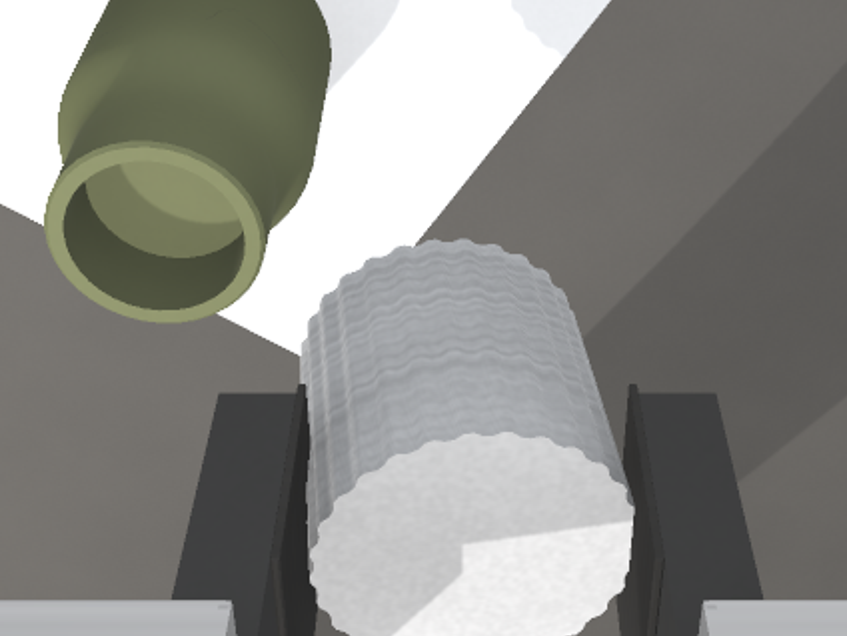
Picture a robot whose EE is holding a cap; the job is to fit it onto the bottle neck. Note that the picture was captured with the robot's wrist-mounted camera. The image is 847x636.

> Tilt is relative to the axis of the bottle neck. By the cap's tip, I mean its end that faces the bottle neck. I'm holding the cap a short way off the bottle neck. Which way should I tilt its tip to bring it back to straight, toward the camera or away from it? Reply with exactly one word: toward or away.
toward

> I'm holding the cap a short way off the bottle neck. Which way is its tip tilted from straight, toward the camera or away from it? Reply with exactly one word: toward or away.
away

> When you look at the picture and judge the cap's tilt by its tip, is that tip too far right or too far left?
The tip is too far left.

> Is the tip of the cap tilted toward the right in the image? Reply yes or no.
no

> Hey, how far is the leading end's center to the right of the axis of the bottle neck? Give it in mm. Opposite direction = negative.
29.0

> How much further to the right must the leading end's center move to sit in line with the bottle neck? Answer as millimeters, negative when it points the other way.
-29.0

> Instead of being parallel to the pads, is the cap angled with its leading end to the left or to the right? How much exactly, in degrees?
left, 7°

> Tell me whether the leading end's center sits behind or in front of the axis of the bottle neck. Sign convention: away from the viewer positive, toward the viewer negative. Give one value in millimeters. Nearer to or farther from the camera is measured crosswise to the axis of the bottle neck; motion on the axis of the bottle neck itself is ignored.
4.8

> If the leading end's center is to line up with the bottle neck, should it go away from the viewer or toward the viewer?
toward
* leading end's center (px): [440, 354]
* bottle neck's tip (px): [154, 238]
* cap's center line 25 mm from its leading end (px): [473, 543]
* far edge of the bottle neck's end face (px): [146, 320]
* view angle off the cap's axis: 39°
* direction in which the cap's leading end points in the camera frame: [-0.13, -0.54, 0.83]
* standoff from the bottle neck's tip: 4.7 mm
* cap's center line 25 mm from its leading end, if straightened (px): [435, 546]
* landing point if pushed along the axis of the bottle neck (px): [441, 325]
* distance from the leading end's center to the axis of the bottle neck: 29.4 mm
